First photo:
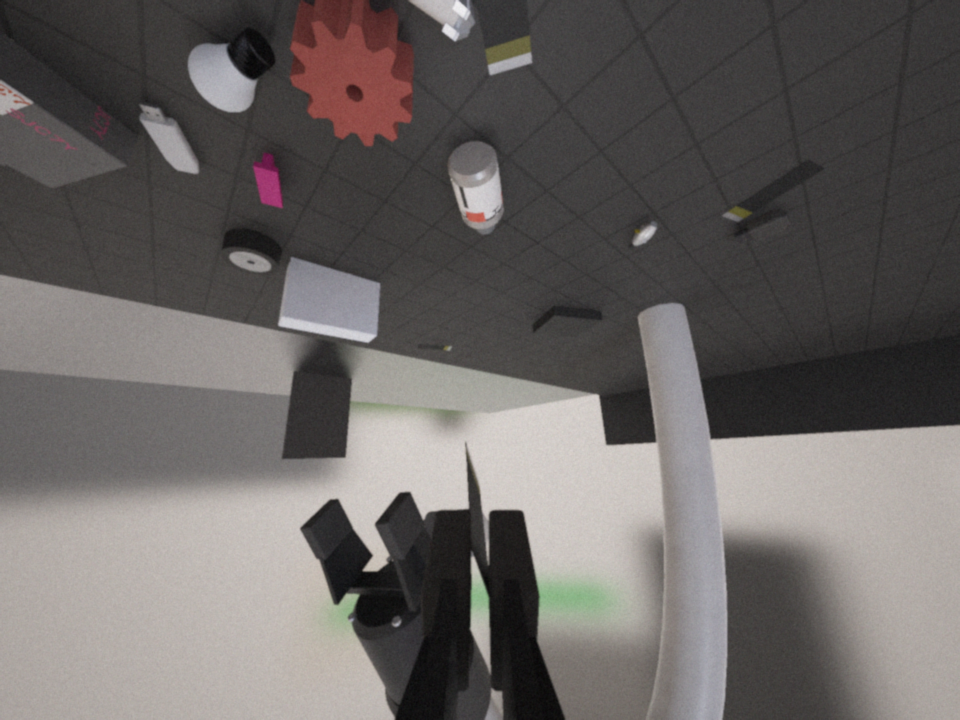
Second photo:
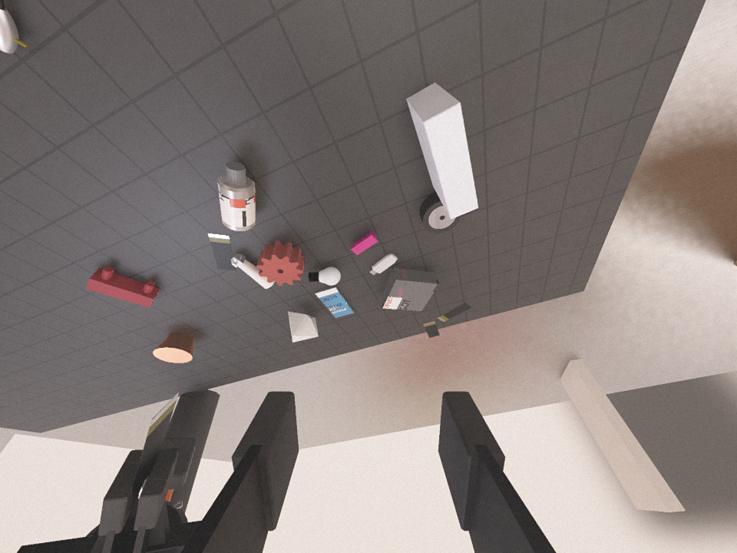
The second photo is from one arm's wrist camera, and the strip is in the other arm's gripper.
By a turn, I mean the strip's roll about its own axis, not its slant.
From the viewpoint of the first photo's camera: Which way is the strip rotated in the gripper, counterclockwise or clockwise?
Counterclockwise

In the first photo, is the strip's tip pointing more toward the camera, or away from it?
Away
